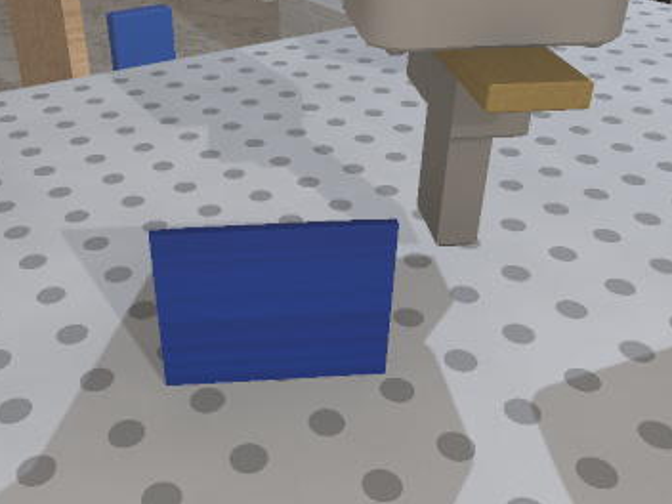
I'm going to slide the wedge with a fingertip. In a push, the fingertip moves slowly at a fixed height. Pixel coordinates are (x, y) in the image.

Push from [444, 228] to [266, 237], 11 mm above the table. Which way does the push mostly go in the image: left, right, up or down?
left

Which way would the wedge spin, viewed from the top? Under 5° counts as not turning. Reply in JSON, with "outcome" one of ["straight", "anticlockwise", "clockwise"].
{"outcome": "anticlockwise"}
